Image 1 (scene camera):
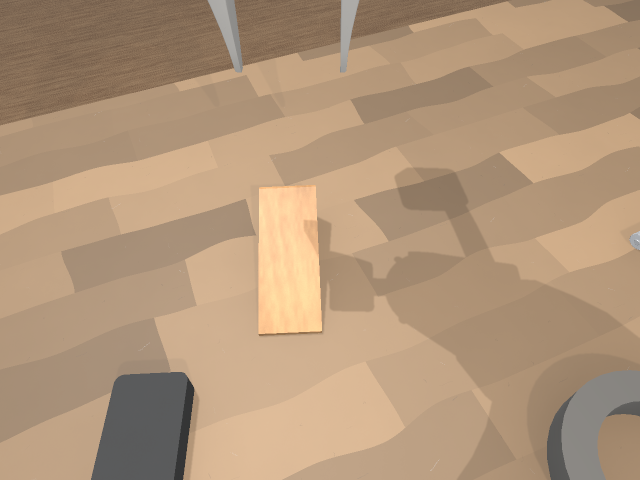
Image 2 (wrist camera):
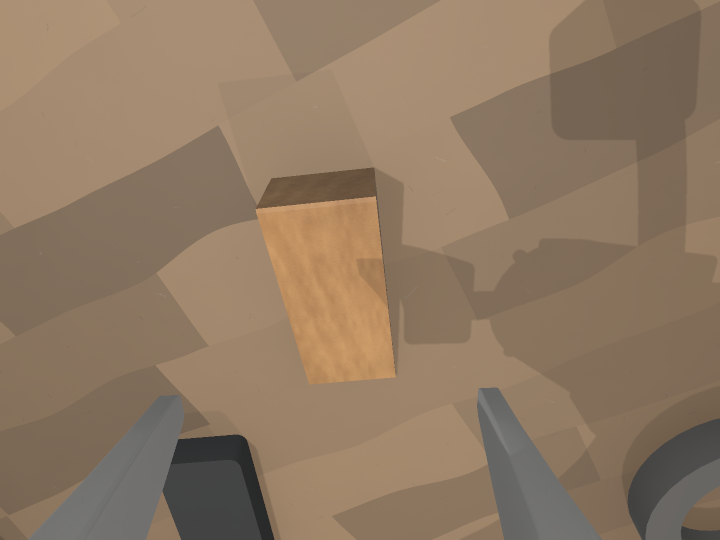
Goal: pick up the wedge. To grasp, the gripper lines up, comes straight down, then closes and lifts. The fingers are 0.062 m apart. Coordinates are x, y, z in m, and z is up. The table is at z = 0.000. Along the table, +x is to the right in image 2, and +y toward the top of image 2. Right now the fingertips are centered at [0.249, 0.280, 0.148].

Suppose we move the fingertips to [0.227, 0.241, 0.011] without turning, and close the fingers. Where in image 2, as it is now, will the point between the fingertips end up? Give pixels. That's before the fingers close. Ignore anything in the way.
[301, 271]

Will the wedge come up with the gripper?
No

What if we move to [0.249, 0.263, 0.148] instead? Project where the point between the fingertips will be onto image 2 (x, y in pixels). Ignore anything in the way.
[330, 460]

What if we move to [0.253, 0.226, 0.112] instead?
[353, 462]
